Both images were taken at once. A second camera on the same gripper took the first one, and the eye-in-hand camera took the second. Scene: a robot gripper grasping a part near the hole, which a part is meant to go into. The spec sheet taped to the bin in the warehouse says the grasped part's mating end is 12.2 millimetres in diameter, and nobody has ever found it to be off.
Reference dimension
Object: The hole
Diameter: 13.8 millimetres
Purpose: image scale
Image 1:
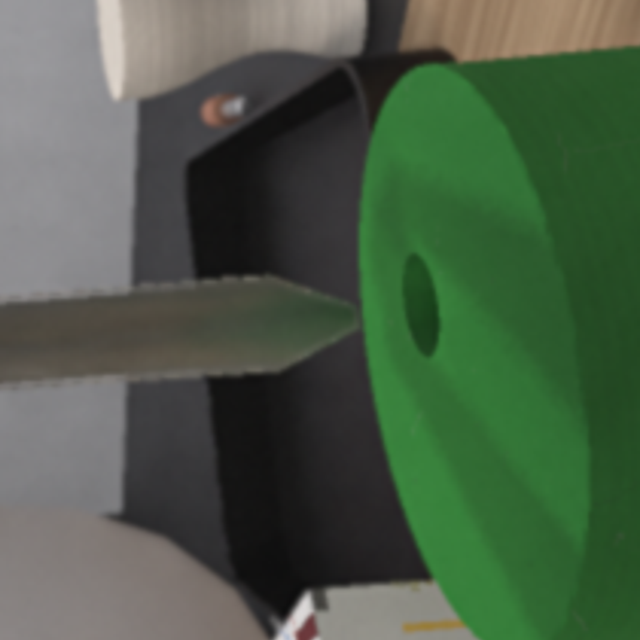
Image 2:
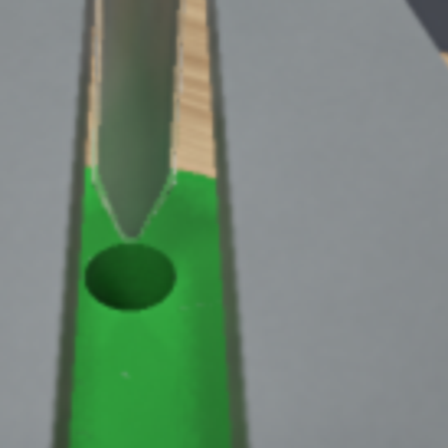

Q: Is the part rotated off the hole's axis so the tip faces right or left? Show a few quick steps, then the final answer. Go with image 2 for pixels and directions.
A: Tip at (130, 234)
30 mm back along its center line: (138, 64)
If it were straight, that would be at (129, 57)
The difference has a component of 9.0 px right
At about 7.15 px/mm, that's 9.0 / 7.15 = 1.3 mm
Its rear end leans asin(1.3 / 30) = 2° that way, so its tip points left
Answer: left

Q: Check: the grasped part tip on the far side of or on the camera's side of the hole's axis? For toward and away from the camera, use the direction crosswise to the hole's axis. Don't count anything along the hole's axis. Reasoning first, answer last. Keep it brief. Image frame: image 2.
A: Image 2: tip at (130, 234), hole at (130, 276)
Image 1: tip at (355, 316), hole at (420, 305)
Let g be the gap along the axis, d the offset away from image 2's camera, and s the offset to the right in image 2
s ≈ 0.1 mm
In image 2 it looks 5.5 mm out along the axis: 0.74 g + 0.67 d = 5.5
In image 1 it looks 8.1 mm out along the axis: 0.95 g + 0.28 d - 0.13 s = 8.1
Solving: g = 9.1 mm, d = -1.8 mm
Answer: camera's side

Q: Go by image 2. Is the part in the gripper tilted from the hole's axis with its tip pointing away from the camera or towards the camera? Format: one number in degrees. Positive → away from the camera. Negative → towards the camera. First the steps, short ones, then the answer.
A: If it were straight, the part would be seen about 49° from end-on
It's seen about 46° from end-on
Its rear end leans 49 - 46 = 3° towards the camera, so its tip points away from the camera
Answer: +3
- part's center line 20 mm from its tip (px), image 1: (204, 327)
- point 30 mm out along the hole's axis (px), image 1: (192, 324)
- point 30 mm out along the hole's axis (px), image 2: (129, 103)
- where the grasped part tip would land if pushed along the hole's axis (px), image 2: (130, 285)
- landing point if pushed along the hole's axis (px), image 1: (425, 310)
